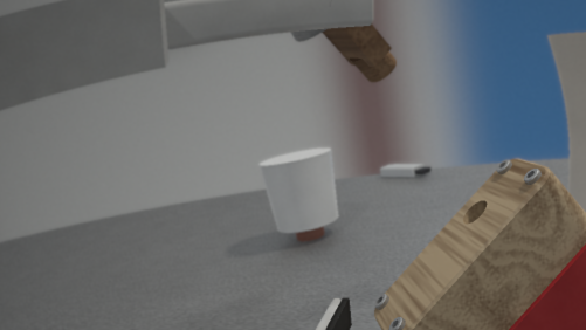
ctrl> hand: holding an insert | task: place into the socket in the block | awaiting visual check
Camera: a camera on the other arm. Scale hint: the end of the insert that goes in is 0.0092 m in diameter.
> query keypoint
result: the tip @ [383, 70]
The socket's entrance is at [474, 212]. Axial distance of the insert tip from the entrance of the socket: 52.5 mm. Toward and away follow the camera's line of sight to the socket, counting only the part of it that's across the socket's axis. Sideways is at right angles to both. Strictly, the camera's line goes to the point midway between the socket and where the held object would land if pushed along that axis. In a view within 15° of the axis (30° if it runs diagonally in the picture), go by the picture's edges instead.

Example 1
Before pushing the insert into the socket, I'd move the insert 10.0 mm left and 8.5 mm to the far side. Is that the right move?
No. Swing the insert's tail end 4 degrees left and 18 degrees to the far side, pivoting on its tip. Then make that move, and guide it straight in.
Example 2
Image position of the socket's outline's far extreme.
[470, 207]
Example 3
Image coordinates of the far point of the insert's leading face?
[378, 66]
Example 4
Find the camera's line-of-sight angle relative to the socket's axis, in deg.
65
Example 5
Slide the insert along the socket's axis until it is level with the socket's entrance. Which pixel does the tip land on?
[506, 198]
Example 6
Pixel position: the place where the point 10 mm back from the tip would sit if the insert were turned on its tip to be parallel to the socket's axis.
[356, 45]
